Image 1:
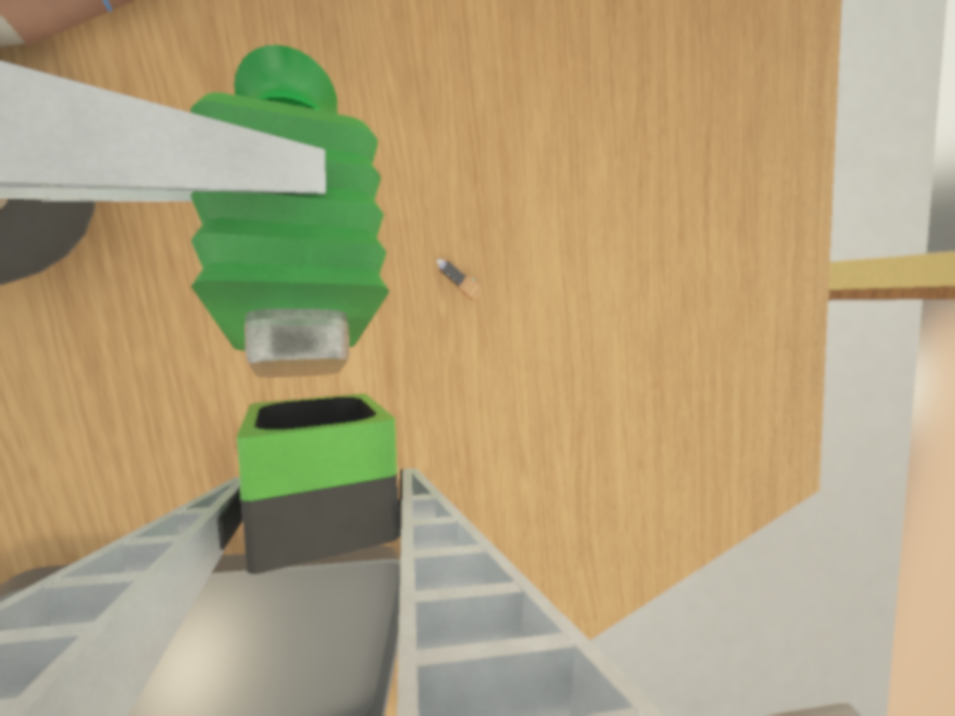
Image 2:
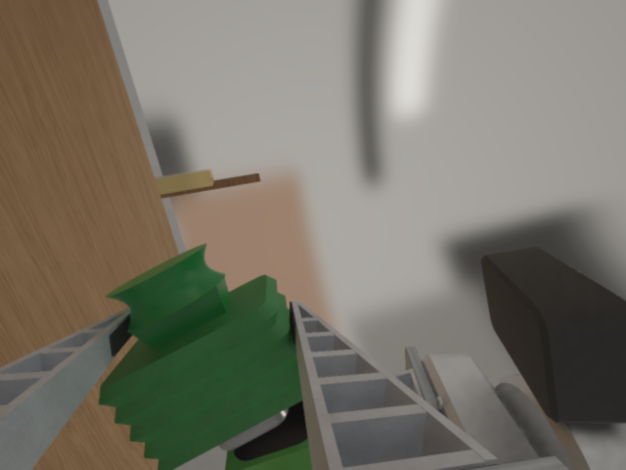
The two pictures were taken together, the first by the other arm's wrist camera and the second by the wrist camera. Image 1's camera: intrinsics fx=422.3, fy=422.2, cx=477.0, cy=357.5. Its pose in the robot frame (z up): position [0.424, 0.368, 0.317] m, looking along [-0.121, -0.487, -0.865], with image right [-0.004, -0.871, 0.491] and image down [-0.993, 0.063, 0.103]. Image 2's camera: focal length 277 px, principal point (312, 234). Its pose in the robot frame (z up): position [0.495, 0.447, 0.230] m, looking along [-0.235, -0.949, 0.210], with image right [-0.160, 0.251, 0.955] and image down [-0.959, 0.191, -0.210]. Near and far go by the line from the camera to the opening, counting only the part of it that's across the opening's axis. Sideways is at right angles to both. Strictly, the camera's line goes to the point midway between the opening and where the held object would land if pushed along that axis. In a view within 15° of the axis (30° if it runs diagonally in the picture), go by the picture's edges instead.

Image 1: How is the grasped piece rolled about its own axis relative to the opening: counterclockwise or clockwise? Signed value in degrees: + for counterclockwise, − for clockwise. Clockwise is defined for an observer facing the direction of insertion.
-1
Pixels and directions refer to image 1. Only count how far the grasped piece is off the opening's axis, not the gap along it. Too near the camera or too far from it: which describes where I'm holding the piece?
Too far from it.
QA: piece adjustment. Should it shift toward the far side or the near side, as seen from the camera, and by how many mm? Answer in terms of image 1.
Near side, 4 mm
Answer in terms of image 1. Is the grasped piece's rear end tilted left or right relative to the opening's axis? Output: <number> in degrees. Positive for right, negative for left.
1
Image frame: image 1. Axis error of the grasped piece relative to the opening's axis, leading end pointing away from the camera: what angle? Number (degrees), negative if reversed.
-14
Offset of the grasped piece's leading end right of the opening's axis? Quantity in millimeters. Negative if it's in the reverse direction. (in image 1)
-3
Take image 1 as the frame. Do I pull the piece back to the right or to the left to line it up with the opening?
right
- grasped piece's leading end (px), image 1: (300, 368)
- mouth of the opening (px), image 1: (315, 410)
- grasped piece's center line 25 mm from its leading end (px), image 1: (295, 260)
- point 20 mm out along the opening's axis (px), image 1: (310, 317)
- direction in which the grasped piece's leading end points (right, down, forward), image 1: [0.10, 0.98, -0.14]
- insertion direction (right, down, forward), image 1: [0.02, 1.00, 0.09]
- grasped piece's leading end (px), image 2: (256, 415)
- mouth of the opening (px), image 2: (273, 424)
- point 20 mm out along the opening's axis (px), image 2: (261, 382)
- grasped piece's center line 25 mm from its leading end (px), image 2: (222, 364)
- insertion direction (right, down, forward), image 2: [0.19, 0.95, 0.24]
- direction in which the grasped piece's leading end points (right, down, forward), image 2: [0.43, 0.87, 0.24]
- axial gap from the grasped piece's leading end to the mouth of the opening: 9 mm
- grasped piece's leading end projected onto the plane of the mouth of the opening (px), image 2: (261, 433)
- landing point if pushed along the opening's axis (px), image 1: (302, 407)
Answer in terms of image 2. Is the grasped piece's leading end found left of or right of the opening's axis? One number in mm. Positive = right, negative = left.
-5
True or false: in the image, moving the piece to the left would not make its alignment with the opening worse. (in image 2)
False
